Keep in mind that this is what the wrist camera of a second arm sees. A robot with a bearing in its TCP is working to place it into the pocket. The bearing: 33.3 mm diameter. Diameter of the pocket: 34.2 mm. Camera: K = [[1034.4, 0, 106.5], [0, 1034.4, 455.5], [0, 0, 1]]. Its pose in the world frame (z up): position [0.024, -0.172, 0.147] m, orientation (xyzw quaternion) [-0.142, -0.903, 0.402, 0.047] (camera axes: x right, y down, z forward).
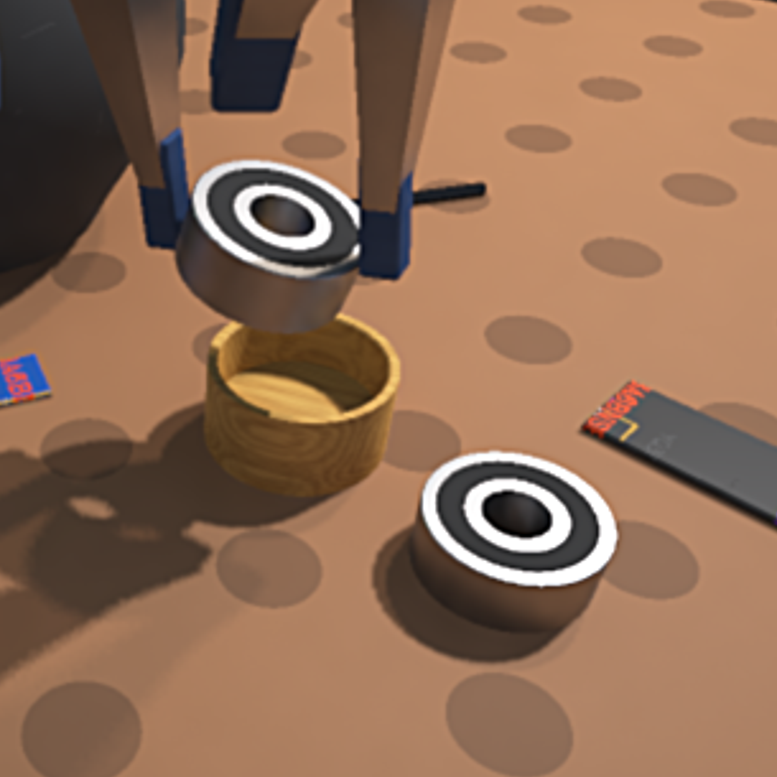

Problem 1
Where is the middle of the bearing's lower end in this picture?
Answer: (260, 271)
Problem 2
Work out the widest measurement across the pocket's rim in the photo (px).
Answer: 171
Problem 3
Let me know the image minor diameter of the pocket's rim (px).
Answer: 101
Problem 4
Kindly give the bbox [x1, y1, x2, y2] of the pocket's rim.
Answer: [218, 312, 388, 415]
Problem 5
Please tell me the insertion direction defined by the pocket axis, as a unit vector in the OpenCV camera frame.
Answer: [0.03, 0.74, 0.67]
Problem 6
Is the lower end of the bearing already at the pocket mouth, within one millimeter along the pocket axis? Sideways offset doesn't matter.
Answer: No
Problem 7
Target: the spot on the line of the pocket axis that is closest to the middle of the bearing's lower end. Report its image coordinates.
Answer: (314, 268)
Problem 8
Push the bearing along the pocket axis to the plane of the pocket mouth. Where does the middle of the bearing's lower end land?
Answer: (253, 363)
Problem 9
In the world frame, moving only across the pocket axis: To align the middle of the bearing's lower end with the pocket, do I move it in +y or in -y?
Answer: +y
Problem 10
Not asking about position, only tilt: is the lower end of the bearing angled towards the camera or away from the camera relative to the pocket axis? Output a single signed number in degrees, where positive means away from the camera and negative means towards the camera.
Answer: 5
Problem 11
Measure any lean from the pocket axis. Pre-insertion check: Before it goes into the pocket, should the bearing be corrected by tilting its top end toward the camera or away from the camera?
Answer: Its top end should be tilted 5° away from the camera.
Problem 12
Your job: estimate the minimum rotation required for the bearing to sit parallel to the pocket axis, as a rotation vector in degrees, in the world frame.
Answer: [11, 10, 0]
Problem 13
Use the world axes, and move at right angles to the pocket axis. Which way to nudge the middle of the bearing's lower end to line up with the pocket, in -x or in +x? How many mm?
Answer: 9.7 mm -x
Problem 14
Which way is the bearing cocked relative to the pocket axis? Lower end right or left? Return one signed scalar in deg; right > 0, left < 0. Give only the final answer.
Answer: -14
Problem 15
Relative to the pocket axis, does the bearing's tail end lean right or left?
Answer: Right
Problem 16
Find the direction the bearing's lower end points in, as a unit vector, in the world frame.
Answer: [0.18, -0.19, -0.97]
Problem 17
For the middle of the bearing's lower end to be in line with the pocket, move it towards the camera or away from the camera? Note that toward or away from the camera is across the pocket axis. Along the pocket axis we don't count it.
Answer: Away
